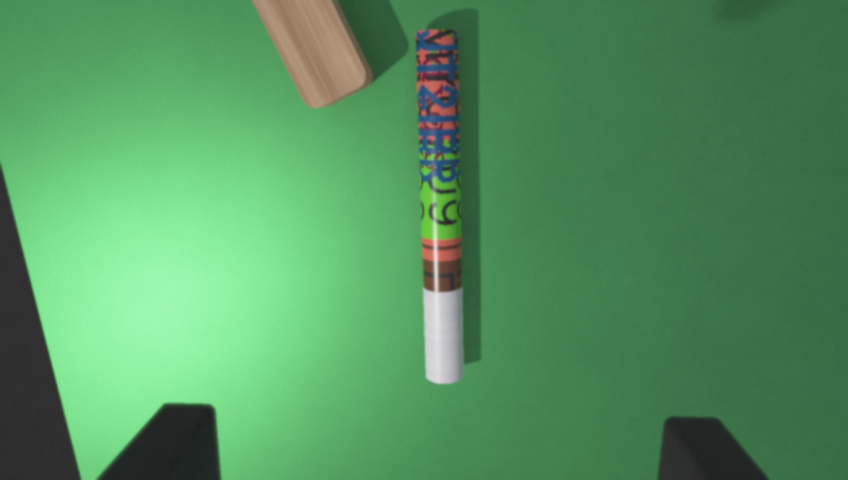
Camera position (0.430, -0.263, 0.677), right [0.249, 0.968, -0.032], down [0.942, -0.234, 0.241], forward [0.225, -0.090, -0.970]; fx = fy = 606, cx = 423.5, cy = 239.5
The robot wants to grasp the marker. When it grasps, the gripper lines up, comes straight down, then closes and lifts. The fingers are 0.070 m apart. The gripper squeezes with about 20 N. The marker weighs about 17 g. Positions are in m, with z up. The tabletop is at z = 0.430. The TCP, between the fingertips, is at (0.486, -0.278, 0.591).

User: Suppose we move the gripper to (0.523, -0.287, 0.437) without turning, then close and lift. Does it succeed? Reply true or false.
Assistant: true

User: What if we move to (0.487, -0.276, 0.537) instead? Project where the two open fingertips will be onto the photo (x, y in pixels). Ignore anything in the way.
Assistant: (309, 327) and (593, 334)

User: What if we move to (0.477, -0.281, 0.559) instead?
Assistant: (249, 330) and (583, 338)

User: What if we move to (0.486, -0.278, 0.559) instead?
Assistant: (274, 366) and (605, 374)

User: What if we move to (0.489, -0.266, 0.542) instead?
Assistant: (346, 333) and (641, 340)
